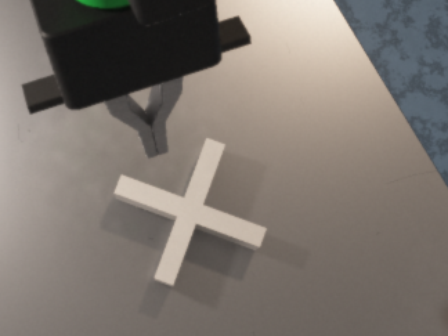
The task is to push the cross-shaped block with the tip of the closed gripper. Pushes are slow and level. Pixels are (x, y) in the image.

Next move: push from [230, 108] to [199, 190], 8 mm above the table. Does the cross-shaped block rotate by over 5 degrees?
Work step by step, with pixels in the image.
In the image, it goes mostly down.
The center of mass is at [189, 213].
The push's line passes through the center of mass.
Pushing down, through the center of mass, slides it with almost no turn.
Answer: No.
